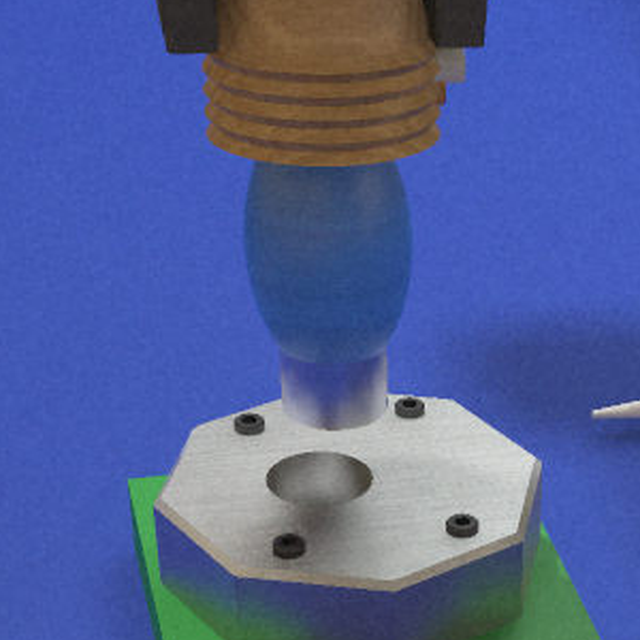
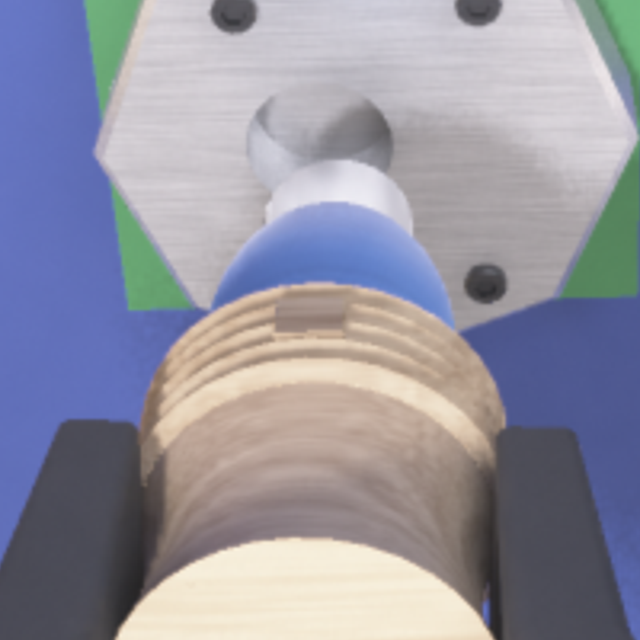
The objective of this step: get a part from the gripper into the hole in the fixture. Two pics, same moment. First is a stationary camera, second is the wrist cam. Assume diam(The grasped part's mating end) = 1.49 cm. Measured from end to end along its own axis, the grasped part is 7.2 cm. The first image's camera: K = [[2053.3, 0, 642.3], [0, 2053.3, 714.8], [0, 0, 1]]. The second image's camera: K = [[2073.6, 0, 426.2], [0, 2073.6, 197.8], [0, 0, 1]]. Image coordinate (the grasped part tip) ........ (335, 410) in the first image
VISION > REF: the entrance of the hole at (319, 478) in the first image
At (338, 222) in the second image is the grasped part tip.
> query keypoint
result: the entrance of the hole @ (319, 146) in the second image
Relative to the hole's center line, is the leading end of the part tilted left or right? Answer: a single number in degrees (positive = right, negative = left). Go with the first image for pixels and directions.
0.1
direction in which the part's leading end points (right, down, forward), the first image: [-0.04, 0.85, 0.52]
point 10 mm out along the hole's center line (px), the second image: (314, 198)
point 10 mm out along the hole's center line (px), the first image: (316, 418)
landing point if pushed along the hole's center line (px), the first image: (338, 482)
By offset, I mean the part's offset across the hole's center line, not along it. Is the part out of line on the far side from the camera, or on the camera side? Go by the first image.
On the camera side, 1.3 mm.
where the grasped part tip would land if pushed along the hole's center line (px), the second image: (343, 159)
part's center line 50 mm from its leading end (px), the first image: (321, 51)
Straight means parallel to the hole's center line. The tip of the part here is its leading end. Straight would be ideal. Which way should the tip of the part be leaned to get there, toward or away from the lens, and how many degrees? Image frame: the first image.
Away from the lens, 6.0°
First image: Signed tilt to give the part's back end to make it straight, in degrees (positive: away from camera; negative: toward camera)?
-6.0°
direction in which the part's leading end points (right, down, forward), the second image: [-0.01, -0.45, 0.89]
